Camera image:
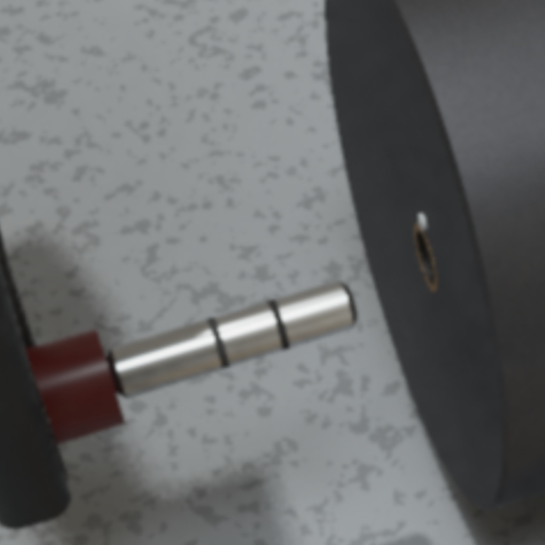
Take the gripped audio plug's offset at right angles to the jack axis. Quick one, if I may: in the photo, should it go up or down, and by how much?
Up, 3 mm
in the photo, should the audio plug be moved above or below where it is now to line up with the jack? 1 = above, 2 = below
1
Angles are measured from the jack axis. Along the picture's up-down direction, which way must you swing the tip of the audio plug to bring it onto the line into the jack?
Downward
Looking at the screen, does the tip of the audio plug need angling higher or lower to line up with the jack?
Lower
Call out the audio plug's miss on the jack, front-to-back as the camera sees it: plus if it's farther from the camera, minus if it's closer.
+3 mm
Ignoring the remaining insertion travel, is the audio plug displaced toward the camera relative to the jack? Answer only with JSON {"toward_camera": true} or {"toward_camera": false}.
{"toward_camera": false}
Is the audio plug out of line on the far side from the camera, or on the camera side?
On the far side from the camera, 3 mm.
